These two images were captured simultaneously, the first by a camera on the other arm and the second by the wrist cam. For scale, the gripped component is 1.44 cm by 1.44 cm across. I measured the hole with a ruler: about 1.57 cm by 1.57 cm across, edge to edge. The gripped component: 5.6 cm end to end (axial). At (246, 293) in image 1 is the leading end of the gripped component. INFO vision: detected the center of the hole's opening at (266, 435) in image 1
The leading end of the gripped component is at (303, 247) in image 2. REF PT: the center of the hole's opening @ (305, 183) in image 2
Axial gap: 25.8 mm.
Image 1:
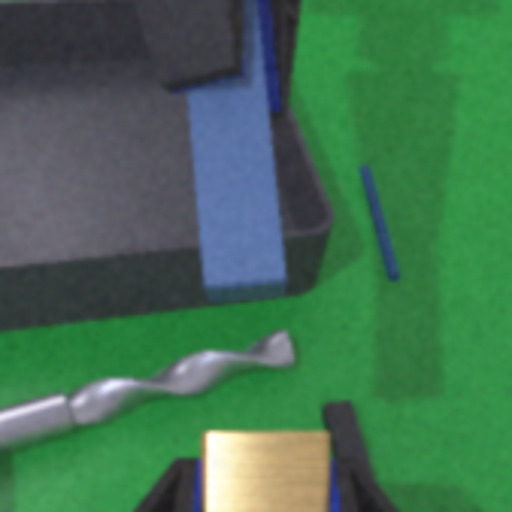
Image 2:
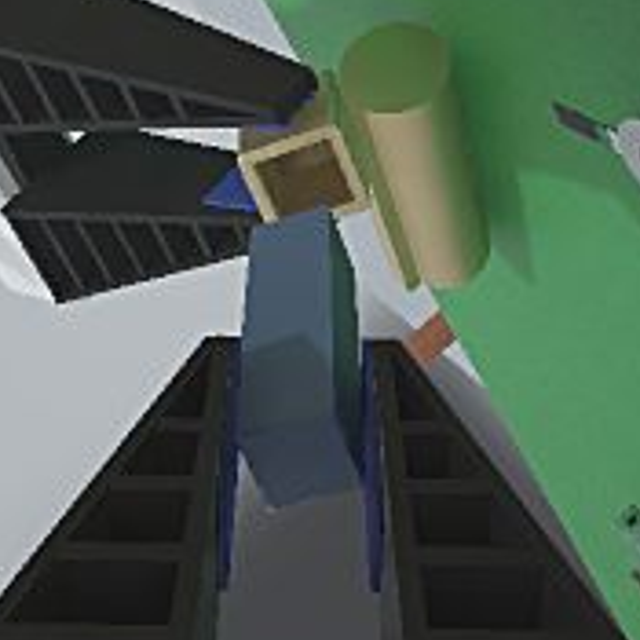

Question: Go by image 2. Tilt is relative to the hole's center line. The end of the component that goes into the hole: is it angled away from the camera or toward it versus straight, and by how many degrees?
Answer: Away from the camera, 5°
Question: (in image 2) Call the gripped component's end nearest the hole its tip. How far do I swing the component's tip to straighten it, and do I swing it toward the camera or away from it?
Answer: 5°, toward the camera
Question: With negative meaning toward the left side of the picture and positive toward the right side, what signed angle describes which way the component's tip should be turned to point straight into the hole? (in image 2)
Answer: -2°
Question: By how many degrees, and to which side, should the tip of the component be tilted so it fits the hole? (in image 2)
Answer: 2° to the left
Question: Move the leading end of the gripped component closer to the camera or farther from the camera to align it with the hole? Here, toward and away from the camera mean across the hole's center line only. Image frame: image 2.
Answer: farther
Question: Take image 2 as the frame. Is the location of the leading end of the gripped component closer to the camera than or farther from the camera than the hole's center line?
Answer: closer
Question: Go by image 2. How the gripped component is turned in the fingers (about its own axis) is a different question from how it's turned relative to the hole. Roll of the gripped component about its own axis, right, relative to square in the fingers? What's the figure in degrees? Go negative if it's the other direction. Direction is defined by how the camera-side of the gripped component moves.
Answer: -20
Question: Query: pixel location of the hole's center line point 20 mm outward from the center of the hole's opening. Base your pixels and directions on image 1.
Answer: (266, 324)
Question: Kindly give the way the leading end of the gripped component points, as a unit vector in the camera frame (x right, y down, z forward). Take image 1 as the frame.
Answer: [0.10, 0.97, -0.20]
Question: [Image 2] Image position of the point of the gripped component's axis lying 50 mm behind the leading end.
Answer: (301, 433)
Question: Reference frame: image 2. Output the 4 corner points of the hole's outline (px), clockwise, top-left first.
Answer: (254, 164), (329, 139), (355, 202), (282, 225)
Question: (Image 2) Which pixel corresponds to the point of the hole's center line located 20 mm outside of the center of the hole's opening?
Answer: (309, 242)
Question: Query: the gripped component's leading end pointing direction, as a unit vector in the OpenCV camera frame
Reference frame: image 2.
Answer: [0.01, -0.42, 0.91]
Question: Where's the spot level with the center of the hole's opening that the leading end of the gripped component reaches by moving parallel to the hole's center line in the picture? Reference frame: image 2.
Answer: (298, 169)
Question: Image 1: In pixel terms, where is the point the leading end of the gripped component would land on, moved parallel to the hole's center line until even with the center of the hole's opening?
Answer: (246, 435)
